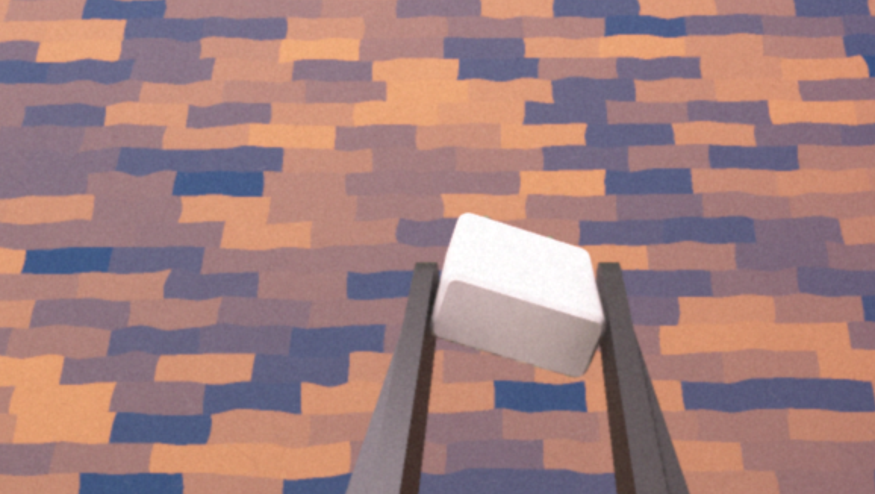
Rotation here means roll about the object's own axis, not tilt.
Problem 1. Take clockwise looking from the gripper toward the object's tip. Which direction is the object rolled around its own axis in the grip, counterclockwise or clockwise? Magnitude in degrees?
Clockwise, 19°
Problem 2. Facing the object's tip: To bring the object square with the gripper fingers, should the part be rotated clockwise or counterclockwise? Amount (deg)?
Clockwise, 19°
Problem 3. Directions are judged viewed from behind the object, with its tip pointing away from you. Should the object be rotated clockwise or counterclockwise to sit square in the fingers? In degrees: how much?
Counterclockwise, 19°
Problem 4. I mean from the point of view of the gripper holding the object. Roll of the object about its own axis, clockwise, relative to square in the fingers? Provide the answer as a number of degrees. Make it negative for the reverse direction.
19
